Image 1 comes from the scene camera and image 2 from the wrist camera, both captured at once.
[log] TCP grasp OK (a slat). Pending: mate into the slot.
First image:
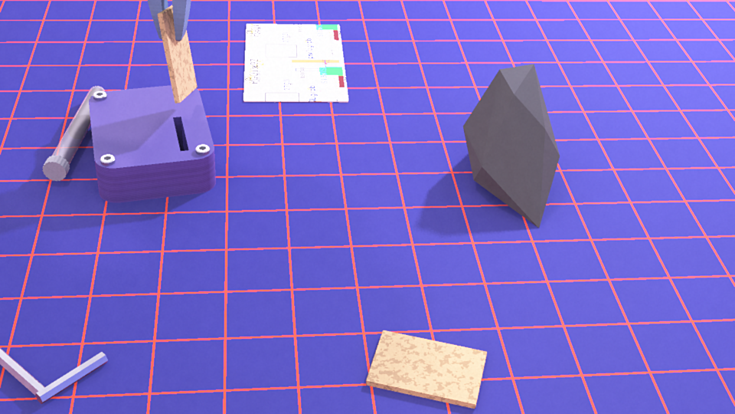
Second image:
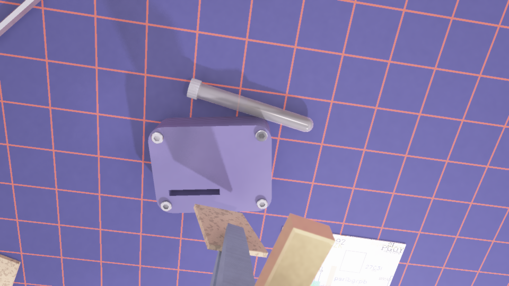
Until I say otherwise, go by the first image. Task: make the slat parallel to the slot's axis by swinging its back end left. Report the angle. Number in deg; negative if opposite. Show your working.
Leading end at (186, 95)
30 mm back along its center line: (173, 30)
If it were straight, that would be at (182, 36)
The difference has a component of 8.1 px left
At about 2.28 px/mm, that's 8.1 / 2.28 = 3.6 mm
Its back end leans asin(3.6 / 30) = 7° that way, so its leading end points right
So: -7

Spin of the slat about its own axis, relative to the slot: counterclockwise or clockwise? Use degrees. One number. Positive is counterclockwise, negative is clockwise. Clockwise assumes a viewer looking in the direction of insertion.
-22

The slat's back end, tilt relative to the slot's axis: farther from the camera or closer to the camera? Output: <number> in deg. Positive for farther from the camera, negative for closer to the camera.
+18

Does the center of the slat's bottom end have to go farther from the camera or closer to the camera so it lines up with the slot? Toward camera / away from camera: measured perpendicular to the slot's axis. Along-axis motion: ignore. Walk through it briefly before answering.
The first image: leading end at (186, 95), slot at (180, 133)
The second image: leading end at (218, 210), slot at (194, 192)
Let g be the gap along the axis, d the offset away from the first image's camera, and s the offset to the right in the first image
s ≈ 3.8 mm
In the first image it looks 17.4 mm out along the axis: 0.84 g + 0.54 d = 17.4
In the second image it looks 15.2 mm across the axis (right is positive): 0.96 d + 0.28 s = 15.2
Solving: g = 11.2 mm, d = 14.7 mm
So: closer
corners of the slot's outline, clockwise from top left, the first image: (172, 117), (181, 116), (188, 150), (180, 151)
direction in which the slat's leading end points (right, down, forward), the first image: [0.12, 0.93, 0.35]
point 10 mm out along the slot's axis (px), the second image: (191, 201)
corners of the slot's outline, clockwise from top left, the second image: (168, 190), (219, 188), (219, 194), (169, 195)
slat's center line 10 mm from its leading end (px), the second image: (222, 218)
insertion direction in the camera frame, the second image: [-0.02, -0.34, 0.94]
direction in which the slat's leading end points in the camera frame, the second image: [-0.32, -0.23, 0.92]
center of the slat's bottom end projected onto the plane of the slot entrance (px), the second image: (220, 199)
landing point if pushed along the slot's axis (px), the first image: (187, 115)

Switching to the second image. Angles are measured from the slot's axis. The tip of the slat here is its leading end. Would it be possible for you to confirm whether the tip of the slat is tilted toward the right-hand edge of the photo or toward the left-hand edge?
It is tilted toward the left-hand edge.

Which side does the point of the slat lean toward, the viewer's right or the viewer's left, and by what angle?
The viewer's left, 16°
